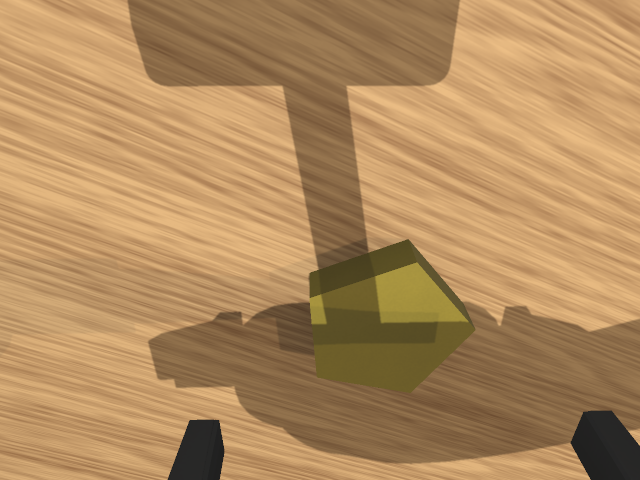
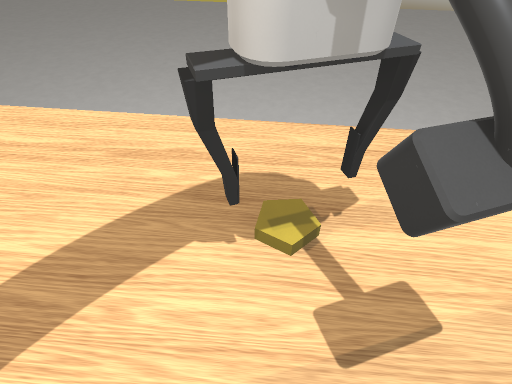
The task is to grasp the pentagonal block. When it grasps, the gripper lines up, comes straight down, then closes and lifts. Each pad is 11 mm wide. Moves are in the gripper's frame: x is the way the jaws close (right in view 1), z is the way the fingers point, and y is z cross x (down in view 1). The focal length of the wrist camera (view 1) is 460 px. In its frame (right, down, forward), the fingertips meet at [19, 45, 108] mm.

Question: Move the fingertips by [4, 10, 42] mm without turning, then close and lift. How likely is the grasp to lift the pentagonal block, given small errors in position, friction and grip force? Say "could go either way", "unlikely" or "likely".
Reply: likely

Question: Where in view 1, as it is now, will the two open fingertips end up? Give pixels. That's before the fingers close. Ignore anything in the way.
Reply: [259, 342] and [514, 336]
